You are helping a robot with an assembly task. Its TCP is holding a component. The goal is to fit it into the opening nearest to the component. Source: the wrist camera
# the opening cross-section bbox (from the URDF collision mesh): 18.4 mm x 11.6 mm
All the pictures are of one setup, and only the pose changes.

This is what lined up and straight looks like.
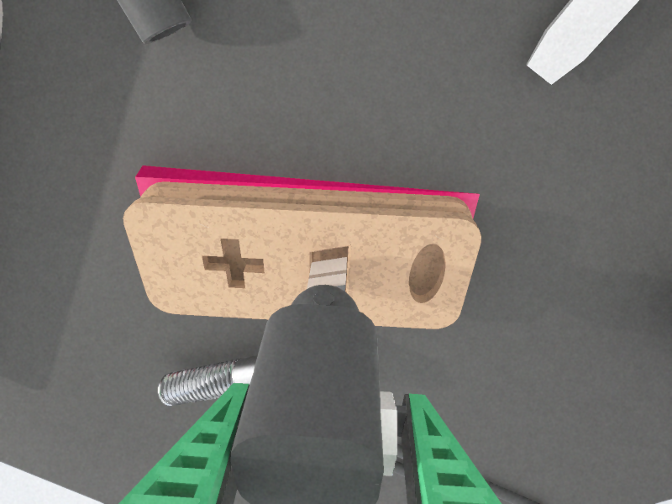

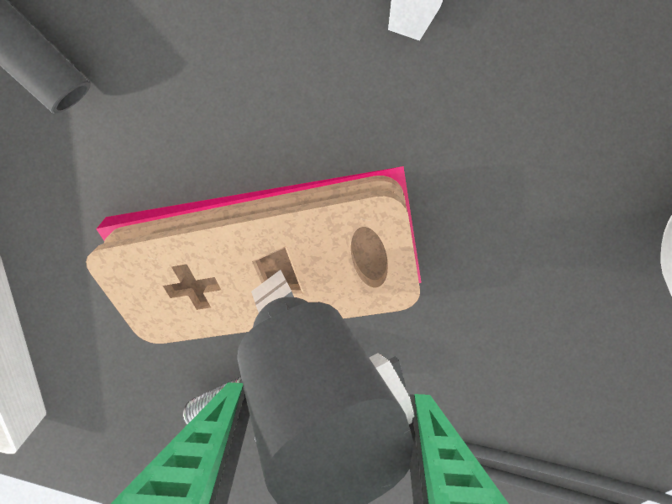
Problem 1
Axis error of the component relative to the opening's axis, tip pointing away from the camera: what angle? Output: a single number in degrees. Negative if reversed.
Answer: 15
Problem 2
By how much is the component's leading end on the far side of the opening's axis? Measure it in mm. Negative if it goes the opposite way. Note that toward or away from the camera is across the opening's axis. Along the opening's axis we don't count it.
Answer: 2
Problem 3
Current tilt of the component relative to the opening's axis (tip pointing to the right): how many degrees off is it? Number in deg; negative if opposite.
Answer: -21

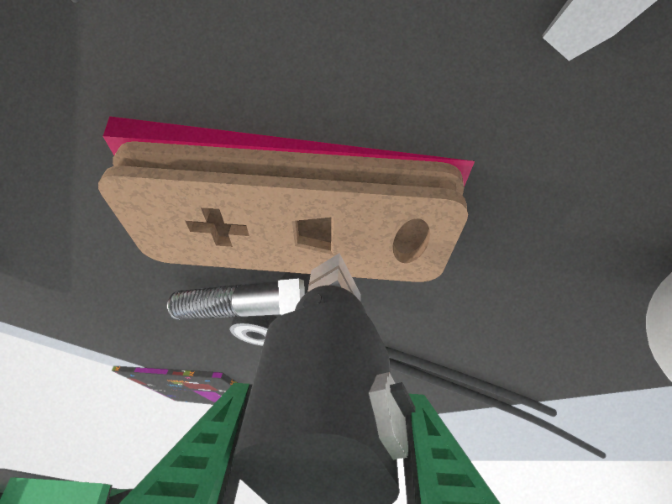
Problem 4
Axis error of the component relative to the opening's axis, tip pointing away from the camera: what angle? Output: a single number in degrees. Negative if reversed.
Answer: 21
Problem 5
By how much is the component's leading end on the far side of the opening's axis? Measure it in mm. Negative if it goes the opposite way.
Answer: 5

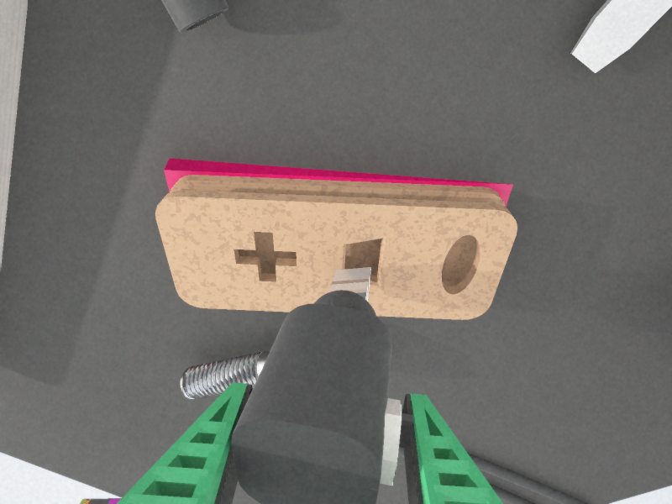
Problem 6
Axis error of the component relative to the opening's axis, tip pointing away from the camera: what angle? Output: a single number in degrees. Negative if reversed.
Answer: 6
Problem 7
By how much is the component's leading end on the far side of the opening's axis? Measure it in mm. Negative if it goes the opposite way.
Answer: 5
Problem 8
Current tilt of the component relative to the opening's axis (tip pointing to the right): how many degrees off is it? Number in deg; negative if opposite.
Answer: 8

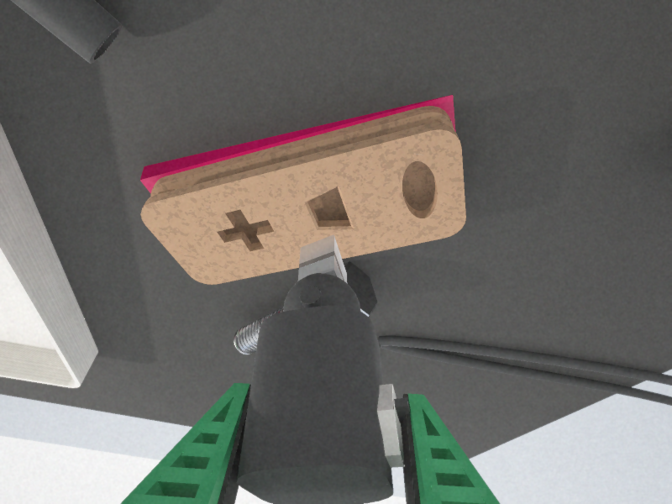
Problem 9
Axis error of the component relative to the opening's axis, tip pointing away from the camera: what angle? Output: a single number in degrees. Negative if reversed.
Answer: 0
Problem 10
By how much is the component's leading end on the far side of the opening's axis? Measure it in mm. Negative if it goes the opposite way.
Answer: -2
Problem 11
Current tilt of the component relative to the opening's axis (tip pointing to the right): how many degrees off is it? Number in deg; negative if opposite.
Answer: 0

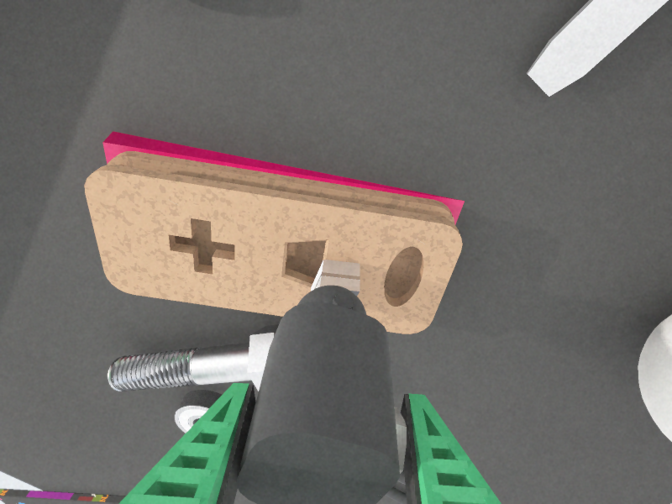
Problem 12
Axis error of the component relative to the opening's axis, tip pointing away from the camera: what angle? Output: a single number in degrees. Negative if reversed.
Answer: 0
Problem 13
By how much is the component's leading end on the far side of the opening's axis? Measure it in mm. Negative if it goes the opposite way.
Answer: 4
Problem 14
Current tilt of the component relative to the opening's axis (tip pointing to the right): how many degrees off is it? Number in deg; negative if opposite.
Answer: 0
